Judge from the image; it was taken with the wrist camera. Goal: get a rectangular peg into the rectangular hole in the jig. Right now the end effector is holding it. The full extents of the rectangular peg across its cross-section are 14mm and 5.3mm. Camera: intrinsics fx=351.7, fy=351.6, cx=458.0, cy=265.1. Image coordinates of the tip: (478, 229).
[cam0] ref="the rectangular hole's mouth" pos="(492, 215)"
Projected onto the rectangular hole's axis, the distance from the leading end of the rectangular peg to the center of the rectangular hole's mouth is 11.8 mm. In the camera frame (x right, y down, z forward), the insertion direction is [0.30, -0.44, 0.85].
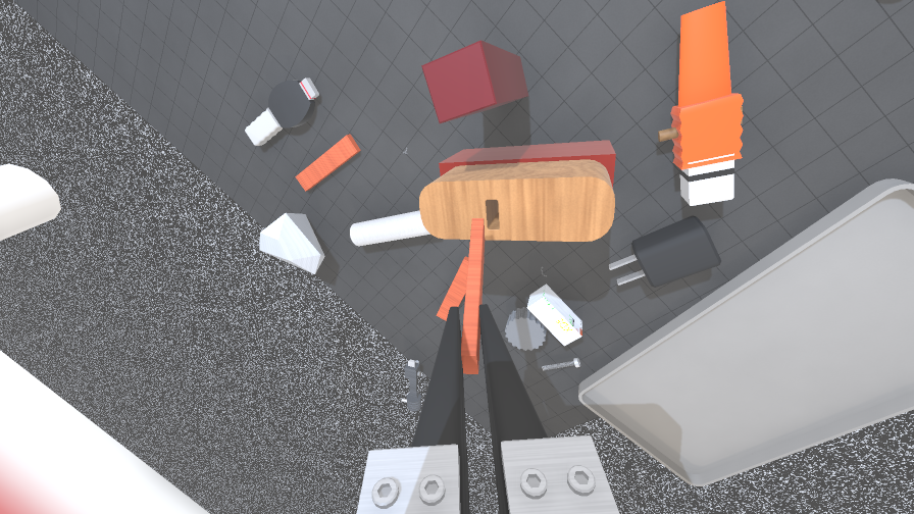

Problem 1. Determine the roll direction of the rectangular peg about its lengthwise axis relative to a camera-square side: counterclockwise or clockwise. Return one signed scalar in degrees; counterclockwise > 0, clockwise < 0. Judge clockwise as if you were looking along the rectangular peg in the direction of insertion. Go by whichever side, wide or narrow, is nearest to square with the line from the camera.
5.2
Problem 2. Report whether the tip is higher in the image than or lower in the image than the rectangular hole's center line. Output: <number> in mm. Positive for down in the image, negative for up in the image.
3
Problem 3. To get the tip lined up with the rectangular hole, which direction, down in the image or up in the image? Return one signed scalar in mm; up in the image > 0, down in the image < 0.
3
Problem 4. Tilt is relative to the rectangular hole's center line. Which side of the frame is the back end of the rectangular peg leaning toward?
Right
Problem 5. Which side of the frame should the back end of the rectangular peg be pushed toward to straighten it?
Left
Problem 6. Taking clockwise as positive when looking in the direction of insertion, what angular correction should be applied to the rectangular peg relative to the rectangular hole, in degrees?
-5.4°
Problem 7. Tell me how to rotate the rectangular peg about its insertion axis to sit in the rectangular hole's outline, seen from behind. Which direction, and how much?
Counterclockwise, 5.4 degrees
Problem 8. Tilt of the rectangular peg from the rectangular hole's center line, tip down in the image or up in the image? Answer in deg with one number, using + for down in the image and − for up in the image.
-22.0
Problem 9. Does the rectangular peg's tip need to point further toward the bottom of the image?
Yes
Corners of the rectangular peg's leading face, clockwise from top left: (471, 218), (483, 218), (484, 240), (473, 240)
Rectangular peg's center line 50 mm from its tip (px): (472, 325)
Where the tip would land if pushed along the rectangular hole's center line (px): (484, 221)
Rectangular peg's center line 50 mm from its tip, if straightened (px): (440, 283)
